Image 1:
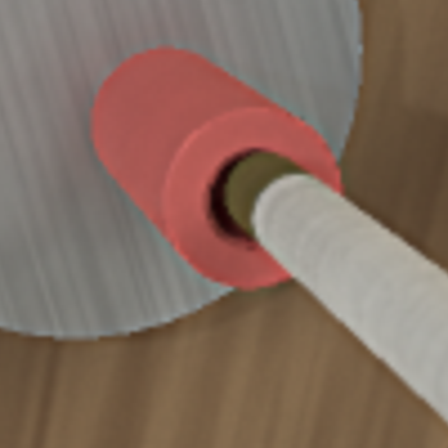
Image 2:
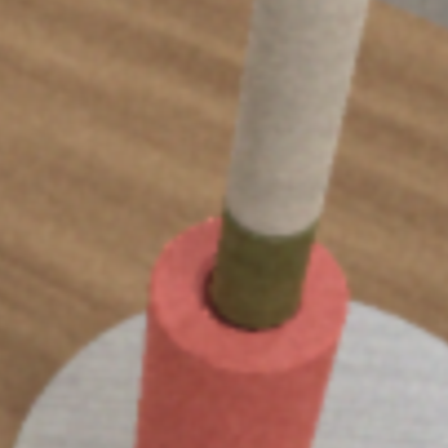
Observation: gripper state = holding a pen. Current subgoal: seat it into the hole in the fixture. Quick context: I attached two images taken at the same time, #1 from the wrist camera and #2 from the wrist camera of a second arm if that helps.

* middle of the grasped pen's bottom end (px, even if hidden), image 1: [264, 190]
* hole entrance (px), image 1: [254, 199]
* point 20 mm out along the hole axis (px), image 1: [299, 238]
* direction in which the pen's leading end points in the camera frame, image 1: [-0.38, -0.30, 0.88]
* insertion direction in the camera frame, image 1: [-0.38, -0.30, 0.88]
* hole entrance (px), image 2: [249, 288]
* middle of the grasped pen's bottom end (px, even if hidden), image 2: [255, 298]
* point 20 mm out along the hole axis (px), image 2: [275, 145]
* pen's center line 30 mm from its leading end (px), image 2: [297, 69]
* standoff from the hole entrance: 0.2 mm
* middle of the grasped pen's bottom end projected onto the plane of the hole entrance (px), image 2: [254, 299]
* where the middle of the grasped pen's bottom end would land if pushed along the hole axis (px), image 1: [263, 190]

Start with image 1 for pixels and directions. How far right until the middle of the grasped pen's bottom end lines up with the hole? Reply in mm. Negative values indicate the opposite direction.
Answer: -1.1

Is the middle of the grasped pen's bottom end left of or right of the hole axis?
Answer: right

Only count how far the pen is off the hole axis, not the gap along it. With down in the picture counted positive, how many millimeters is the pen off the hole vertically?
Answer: -0.8 mm

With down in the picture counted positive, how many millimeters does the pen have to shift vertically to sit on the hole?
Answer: 0.8 mm

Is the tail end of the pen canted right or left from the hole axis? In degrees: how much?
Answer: 0°

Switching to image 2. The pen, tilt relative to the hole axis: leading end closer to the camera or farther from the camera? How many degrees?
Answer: 0°

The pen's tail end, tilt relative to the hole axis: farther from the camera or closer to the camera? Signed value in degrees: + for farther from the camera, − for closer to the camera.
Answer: 0
